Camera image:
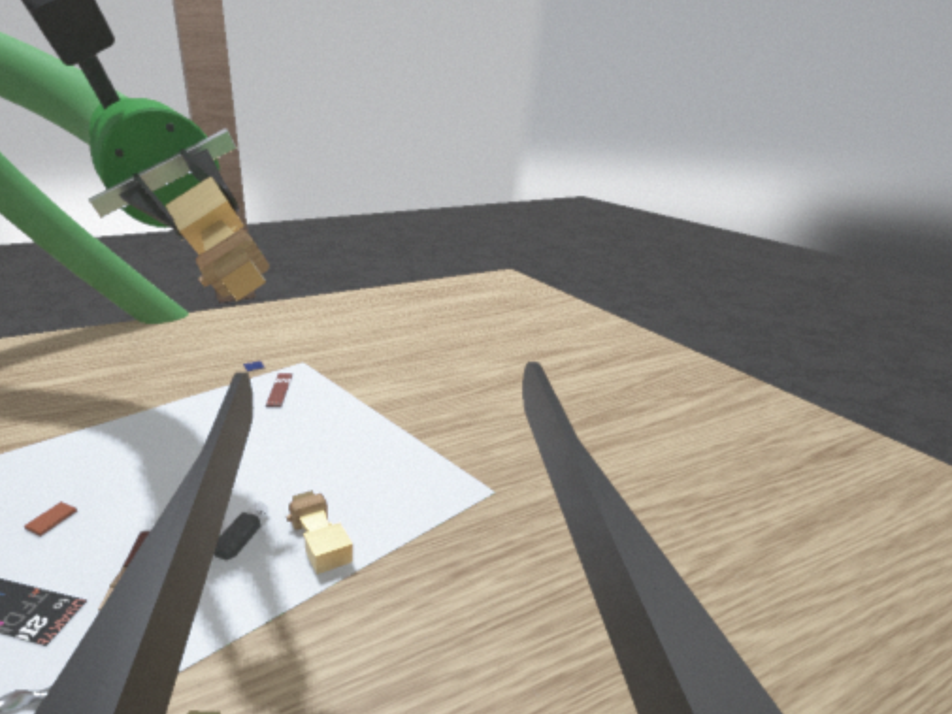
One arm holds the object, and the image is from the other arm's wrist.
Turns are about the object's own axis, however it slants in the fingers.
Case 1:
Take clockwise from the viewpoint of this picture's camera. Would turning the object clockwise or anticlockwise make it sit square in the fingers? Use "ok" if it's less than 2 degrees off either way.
clockwise
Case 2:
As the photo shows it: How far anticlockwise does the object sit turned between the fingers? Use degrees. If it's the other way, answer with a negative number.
8
